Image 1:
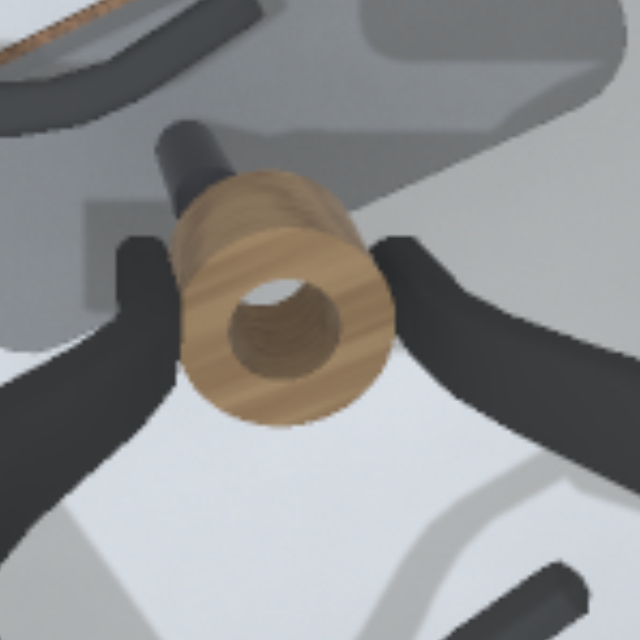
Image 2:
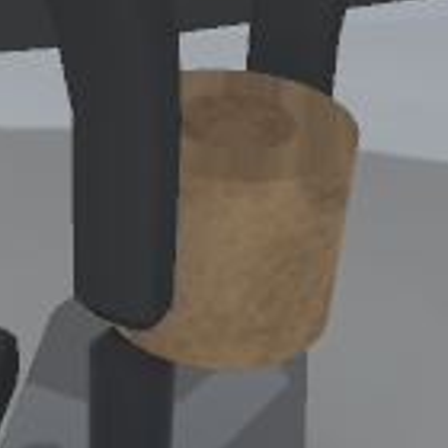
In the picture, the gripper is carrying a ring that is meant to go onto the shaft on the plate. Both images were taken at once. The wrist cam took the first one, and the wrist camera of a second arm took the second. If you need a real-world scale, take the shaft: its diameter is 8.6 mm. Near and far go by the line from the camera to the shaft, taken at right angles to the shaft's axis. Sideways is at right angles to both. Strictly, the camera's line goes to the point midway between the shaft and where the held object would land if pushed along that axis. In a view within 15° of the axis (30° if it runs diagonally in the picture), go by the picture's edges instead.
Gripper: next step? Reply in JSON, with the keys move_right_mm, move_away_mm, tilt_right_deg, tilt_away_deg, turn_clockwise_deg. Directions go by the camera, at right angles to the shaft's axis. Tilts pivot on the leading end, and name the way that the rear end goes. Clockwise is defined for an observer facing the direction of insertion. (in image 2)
{"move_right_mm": -7.8, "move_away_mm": -2.0, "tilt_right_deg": -1, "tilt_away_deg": 4, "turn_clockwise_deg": 0}
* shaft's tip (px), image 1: [212, 207]
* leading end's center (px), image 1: [262, 260]
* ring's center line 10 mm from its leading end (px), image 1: [273, 295]
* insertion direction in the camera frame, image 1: [0.00, -0.32, 0.95]
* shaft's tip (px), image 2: [133, 331]
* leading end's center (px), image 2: [215, 301]
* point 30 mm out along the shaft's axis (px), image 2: [141, 19]
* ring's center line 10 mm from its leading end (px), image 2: [224, 210]
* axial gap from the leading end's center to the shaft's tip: 2.5 mm
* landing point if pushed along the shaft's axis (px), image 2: [214, 324]
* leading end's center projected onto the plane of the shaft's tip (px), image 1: [259, 253]
